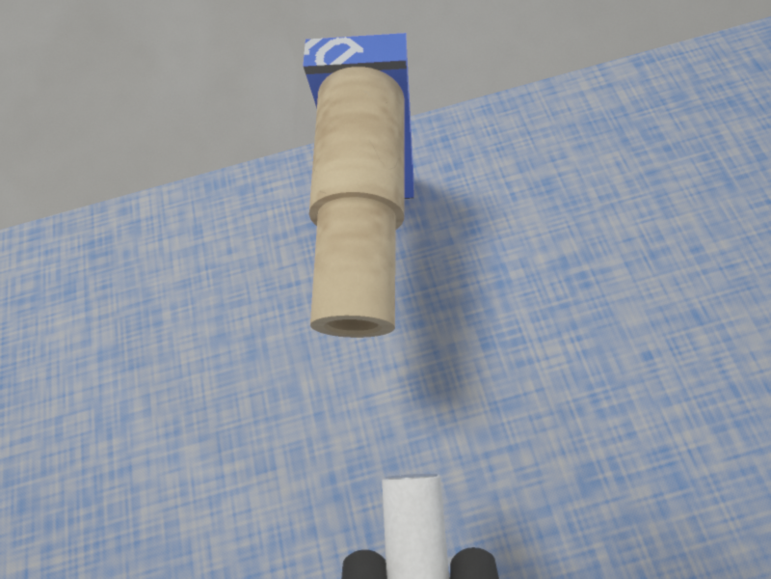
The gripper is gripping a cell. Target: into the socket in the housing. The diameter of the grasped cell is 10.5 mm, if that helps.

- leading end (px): (411, 475)
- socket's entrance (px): (352, 327)
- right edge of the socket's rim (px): (378, 327)
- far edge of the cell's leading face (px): (409, 474)
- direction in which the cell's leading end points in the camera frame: [-0.06, -0.95, 0.31]
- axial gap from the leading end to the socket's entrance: 29.4 mm
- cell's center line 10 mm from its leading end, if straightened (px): (411, 538)
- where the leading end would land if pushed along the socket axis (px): (410, 317)
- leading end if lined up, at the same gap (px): (347, 473)

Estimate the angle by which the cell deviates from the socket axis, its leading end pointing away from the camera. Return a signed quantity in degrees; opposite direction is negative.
-1.0

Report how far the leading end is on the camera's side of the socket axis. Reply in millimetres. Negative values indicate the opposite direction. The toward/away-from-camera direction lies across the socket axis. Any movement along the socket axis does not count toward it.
8.0

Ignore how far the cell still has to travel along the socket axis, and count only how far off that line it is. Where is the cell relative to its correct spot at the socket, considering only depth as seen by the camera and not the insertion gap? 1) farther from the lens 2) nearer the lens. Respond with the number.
2

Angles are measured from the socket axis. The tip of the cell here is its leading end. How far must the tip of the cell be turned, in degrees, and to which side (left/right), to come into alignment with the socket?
3.9 degrees, right

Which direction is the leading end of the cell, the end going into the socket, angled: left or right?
left
